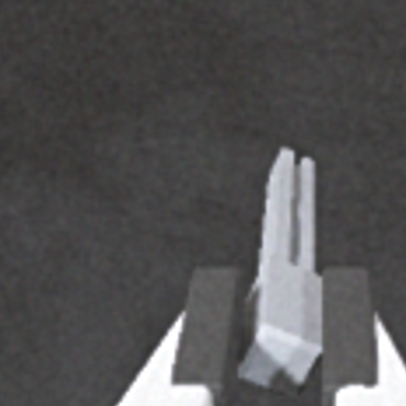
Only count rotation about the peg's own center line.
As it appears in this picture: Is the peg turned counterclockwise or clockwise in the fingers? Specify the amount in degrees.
25.2° clockwise
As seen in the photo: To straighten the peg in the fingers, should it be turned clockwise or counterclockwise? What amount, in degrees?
25.2° counterclockwise
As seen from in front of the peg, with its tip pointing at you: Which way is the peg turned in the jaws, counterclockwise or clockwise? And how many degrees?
25.2° counterclockwise
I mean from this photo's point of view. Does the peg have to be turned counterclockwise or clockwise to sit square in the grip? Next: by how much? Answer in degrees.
25.2° counterclockwise
